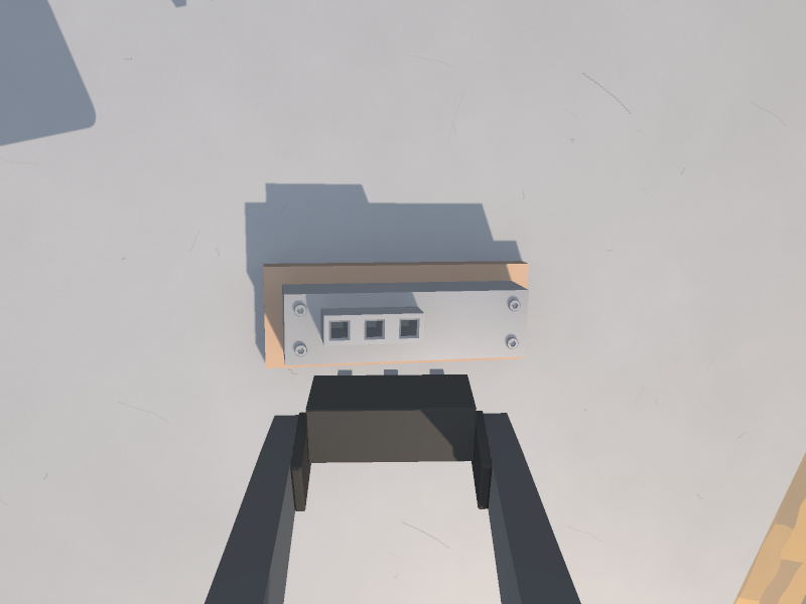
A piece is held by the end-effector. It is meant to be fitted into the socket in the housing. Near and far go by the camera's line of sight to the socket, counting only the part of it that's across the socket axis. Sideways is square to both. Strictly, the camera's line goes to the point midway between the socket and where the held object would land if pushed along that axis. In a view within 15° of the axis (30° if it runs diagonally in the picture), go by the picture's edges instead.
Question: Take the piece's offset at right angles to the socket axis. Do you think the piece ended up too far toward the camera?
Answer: Yes

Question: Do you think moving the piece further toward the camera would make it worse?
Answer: Yes

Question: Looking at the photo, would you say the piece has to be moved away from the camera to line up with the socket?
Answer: Yes

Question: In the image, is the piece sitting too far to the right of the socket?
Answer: No

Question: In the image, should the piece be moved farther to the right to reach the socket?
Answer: Yes

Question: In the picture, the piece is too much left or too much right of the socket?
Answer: Too much left

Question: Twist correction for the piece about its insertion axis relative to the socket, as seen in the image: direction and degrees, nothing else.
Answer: clockwise 2°

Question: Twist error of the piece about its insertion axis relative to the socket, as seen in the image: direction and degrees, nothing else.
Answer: counterclockwise 2°

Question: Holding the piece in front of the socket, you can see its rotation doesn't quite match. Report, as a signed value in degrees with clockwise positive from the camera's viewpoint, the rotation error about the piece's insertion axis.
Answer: -2 degrees

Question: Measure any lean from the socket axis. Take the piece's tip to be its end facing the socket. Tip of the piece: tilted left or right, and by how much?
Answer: Right by 11°

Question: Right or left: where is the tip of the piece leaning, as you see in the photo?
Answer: right
